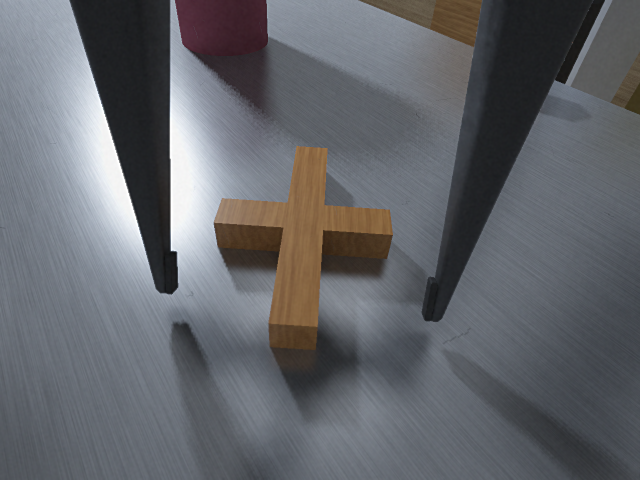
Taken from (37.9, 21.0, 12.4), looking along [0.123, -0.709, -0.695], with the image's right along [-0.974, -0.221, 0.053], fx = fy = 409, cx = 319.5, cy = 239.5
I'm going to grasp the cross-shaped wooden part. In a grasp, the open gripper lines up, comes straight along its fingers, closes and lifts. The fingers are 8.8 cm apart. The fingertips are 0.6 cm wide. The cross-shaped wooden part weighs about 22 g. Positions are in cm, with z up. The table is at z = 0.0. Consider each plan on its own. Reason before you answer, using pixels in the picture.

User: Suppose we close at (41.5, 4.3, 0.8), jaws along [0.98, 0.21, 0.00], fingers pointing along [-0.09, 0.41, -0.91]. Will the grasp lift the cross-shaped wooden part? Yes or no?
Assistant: Open fingertips: (222, 165) and (398, 174)
Their height above the table: 0.8 cm
Way in: clear.
The fingers overlap it by 0.8 cm from their tips.
Width at the pads: 1.5 cm
Once gripped, the pads press on it head-on.
Weight: about 22 g
Center of mass: (304, 228)
The pads can hold that.
Answer: Yes

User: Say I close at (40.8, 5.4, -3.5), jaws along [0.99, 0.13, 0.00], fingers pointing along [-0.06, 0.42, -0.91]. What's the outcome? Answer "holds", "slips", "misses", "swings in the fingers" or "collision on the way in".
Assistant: Open fingertips: (236, 239) and (396, 255)
Their height above the table: -3.5 cm
Way in: a finger hits the table at (238, 167).
Answer: collision on the way in

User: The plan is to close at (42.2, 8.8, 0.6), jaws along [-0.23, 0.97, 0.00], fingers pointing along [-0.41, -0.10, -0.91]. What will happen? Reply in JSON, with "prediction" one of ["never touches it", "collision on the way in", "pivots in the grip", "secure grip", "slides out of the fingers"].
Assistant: Open fingertips: (277, 168) and (259, 312)
Their height above the table: 0.6 cm
Way in: clear.
The fingers overlap it by 1.0 cm from their tips.
Width at the pads: 1.5 cm
Once gripped, the pads press on it head-on.
Weight: about 22 g
Center of mass: (304, 228)
The pads can hold that.
Answer: {"prediction": "secure grip"}

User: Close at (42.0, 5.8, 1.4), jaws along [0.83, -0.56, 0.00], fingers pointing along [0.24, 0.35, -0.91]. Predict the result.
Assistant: Open fingertips: (237, 134) and (363, 221)
Their height above the table: 1.4 cm
Way in: a finger hits the cross-shaped wooden part at (368, 221).
Answer: A finger hits the cross-shaped wooden part on the way in.

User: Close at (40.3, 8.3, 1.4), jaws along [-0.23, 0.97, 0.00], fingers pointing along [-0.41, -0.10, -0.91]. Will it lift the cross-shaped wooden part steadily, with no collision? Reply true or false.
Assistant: Open fingertips: (317, 155) and (317, 299)
Their height above the table: 1.4 cm
Way in: a finger hits the cross-shaped wooden part at (310, 301).
Answer: false
